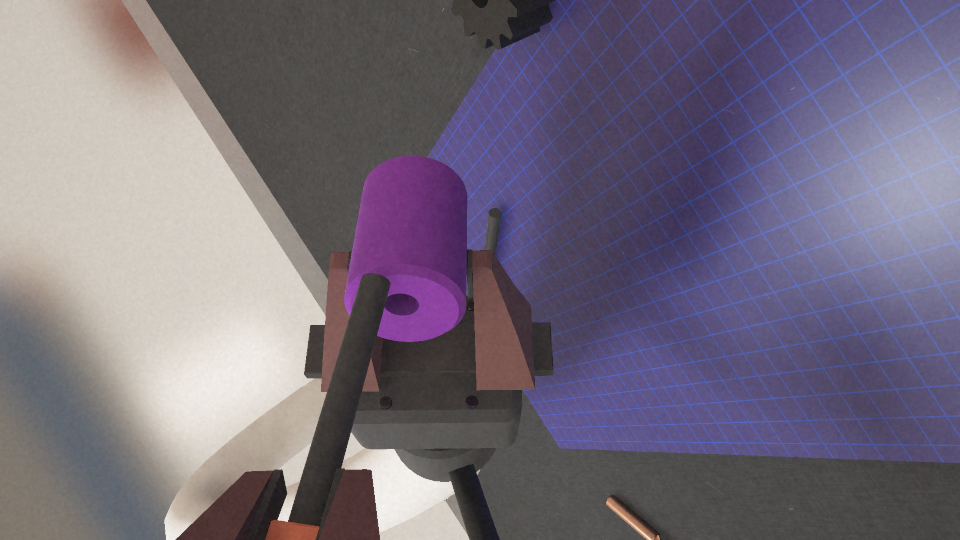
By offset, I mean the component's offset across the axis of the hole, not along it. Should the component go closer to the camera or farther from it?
Farther
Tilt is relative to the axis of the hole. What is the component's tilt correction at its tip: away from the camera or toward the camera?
The tip needs 9° away from the camera.
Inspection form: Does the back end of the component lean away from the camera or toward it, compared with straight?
The back end leans 9° away from the camera.
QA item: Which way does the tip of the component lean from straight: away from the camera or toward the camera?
The tip leans 9° toward the camera.
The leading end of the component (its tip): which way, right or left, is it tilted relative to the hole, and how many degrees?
Right, 7°
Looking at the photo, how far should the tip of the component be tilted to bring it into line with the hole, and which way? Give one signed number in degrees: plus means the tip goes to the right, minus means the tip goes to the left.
-7°
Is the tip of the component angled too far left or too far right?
Too far right
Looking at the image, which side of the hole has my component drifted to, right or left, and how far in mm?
Left, 7.5 mm
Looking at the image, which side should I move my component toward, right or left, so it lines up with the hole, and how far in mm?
Right, 7.5 mm
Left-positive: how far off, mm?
7.5 mm
